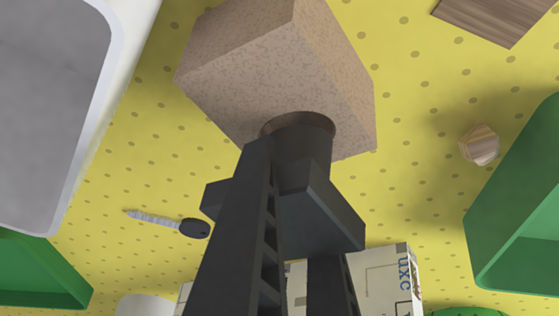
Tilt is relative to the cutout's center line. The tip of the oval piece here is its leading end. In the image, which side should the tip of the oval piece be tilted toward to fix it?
Left

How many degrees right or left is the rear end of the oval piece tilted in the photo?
3° left.

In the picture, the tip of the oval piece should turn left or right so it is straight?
left

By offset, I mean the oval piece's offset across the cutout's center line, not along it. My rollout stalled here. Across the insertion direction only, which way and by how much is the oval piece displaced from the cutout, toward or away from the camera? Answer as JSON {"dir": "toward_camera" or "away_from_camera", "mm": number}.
{"dir": "away_from_camera", "mm": 0.9}

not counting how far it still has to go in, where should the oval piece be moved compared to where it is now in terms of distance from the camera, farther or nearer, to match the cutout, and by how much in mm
nearer, 0.9 mm

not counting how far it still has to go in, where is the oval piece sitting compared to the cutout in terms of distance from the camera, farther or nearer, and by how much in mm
farther, 0.9 mm

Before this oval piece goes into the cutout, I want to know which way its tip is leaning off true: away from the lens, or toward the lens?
Toward the lens

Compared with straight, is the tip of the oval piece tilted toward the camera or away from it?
The tip is tilted 3° toward the camera.

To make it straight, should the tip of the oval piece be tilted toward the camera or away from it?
The tip should be tilted 3° away from the camera.
